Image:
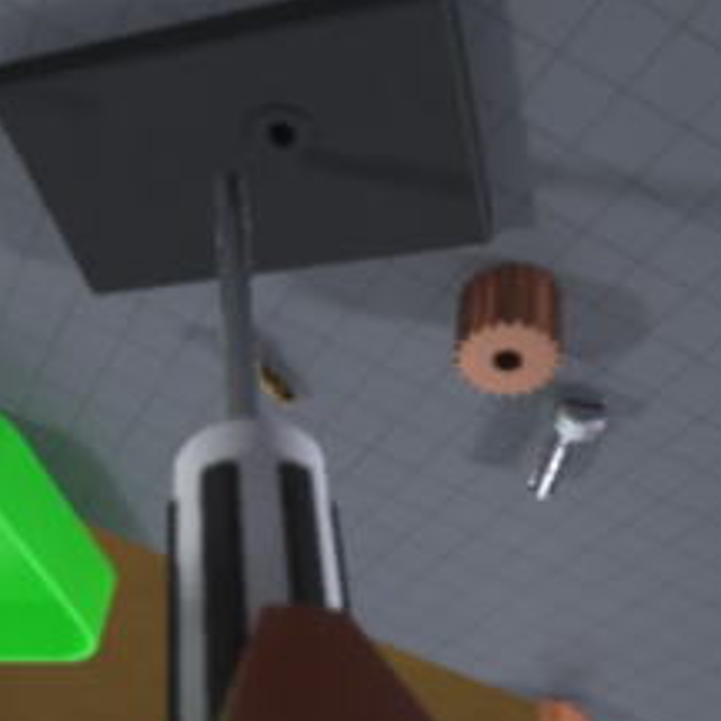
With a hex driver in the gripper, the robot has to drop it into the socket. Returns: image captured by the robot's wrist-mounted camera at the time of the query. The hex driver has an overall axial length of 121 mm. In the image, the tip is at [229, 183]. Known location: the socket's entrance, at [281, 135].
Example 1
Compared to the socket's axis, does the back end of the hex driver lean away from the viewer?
No

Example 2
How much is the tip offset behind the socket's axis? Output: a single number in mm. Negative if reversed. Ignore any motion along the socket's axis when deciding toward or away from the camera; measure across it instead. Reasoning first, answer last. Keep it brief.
Tip at [229, 183], socket at [281, 135]
Gap along the axis ≈ 11.0 mm
Pushed straight in, it lands at [240, 145]
Its miss has a component of 20.3 px away from the viewer
Scale that way ≈ 4.9 px/mm
Offset = 20.3 / 4.9 = 4.1 mm
Answer: 4.1

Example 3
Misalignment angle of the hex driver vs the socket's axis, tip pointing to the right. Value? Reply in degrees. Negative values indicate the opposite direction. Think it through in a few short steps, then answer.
Tip at [229, 183]
50 mm back along its center line: [243, 392]
If it were straight, that would be at [165, 403]
The difference has a component of 72.1 px to the right
At about 7.16 px/mm, that's 72.1 / 7.16 = 10.1 mm
Its back end leans asin(10.1 / 50) = 12° that way, so its tip points to the left
Answer: -12
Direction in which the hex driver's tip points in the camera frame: [-0.04, -0.76, 0.65]
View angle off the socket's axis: 36 degrees
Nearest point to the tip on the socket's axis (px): [271, 175]
